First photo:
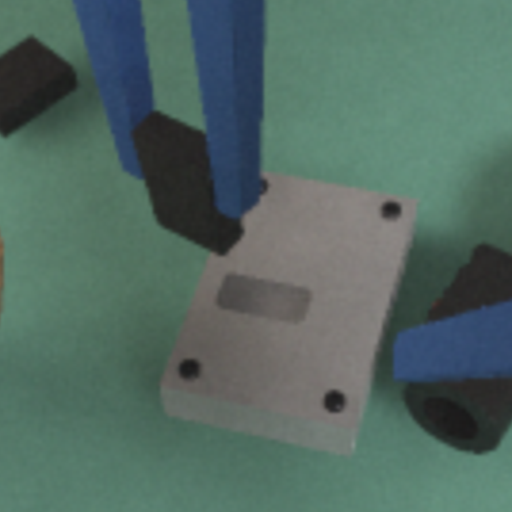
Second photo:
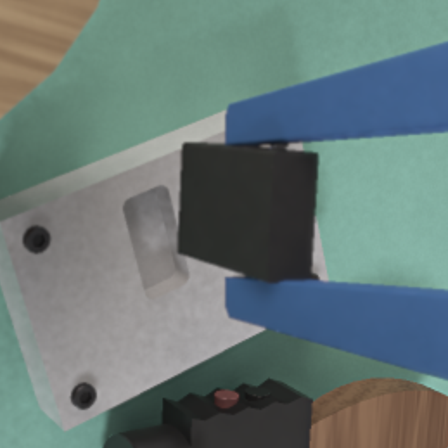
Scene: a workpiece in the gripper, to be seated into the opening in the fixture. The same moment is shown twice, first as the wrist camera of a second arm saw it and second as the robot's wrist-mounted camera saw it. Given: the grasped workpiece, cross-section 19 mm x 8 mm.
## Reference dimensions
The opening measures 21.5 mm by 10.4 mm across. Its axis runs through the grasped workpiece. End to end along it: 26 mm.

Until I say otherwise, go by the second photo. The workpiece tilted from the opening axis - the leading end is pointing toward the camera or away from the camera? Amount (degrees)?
3° away

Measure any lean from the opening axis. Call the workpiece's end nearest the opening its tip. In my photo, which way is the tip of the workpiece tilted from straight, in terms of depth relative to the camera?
Away from the camera

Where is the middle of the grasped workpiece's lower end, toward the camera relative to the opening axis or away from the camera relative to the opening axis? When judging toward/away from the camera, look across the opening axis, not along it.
toward

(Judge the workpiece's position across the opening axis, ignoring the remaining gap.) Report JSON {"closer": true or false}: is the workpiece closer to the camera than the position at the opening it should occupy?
{"closer": true}

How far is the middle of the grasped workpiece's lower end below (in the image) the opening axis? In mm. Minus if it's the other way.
-10.2

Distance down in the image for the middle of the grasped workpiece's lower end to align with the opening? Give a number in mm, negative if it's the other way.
10.2

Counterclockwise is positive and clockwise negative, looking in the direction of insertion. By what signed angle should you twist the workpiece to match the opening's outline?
+20°

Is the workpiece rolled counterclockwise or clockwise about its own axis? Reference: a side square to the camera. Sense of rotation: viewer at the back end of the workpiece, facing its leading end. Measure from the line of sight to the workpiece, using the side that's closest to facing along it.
counterclockwise

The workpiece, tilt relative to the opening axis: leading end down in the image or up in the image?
down

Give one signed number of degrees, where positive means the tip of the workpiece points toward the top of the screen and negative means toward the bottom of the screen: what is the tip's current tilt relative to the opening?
-3
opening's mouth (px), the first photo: x=263, y=298
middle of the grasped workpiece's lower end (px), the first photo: x=200, y=228
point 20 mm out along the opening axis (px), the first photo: x=260, y=242
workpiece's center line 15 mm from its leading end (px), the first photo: x=188, y=179
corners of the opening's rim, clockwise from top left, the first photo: x=225, y=271, x=314, y=289, x=302, y=325, x=212, y=306
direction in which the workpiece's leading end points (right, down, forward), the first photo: [0.12, 0.49, 0.86]
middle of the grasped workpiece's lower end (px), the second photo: x=199, y=198
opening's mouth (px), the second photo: x=157, y=242
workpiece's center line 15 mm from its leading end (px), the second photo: x=249, y=208
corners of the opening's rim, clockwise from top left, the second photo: x=120, y=201, x=166, y=182, x=191, y=281, x=147, y=302
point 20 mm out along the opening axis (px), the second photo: x=213, y=267
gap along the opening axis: 21.0 mm
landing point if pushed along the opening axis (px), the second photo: x=140, y=179
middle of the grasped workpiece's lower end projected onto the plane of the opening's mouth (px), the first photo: x=208, y=287

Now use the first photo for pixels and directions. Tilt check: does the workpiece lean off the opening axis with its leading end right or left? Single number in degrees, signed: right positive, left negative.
4

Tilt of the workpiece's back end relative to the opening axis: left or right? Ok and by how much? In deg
4° left
